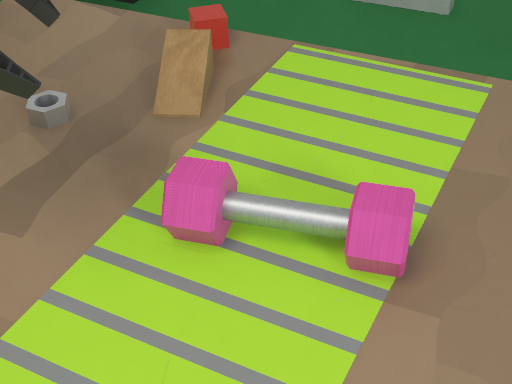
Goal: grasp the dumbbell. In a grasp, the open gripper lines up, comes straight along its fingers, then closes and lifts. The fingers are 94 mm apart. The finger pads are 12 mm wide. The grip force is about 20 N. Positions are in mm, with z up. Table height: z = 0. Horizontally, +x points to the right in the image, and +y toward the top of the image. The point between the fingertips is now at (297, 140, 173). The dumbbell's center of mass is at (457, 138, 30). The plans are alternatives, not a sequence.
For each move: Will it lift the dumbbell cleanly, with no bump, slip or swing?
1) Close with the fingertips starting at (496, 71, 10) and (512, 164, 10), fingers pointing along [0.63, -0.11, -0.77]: No
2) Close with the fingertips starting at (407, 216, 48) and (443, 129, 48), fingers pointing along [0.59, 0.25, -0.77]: No
